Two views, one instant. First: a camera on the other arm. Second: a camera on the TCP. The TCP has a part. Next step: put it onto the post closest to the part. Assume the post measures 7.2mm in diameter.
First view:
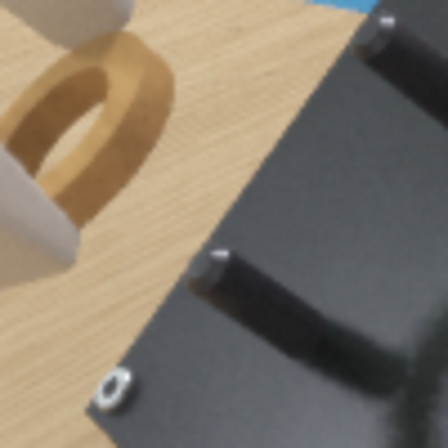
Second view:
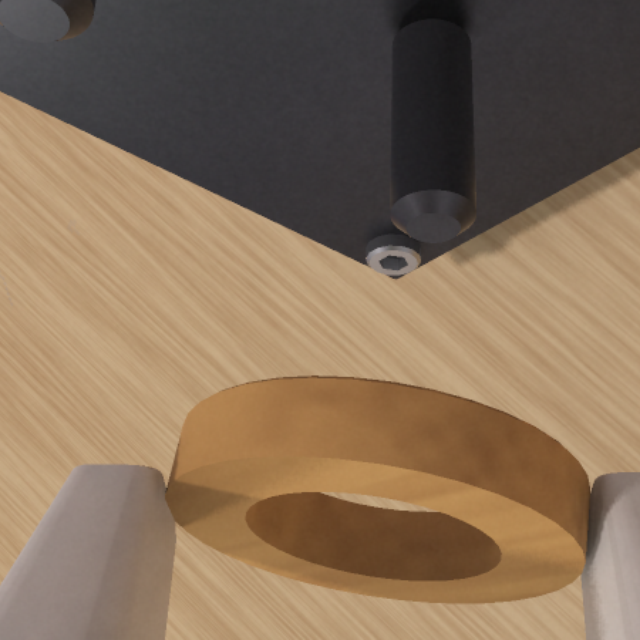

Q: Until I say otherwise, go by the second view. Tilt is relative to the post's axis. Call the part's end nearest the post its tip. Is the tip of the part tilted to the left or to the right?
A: The tip is tilted to the right.
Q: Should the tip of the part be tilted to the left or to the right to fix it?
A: The tip should be tilted to the left.
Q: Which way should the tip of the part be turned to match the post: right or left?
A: Left
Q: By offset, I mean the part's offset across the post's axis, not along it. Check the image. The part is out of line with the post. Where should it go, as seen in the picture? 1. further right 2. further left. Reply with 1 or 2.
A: 1
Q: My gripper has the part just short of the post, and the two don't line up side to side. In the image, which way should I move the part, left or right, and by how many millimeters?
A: Right, 3.8 mm
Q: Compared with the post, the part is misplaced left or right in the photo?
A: Left
